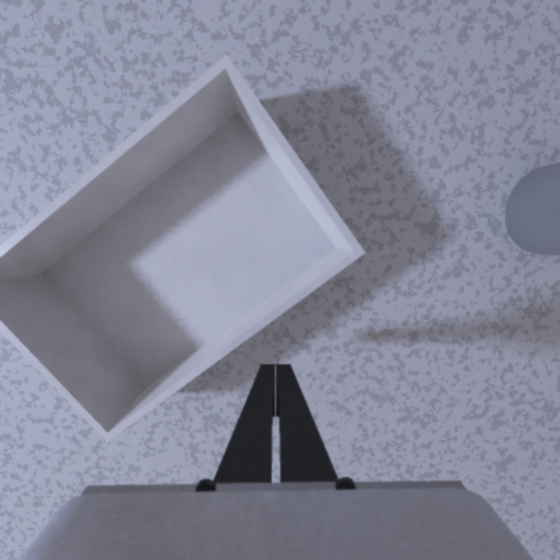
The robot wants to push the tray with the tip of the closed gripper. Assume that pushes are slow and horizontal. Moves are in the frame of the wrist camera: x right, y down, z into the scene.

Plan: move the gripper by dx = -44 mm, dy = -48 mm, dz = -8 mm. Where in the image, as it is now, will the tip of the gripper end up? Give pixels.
(190, 283)

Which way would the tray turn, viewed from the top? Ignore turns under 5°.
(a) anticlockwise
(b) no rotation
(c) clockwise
b
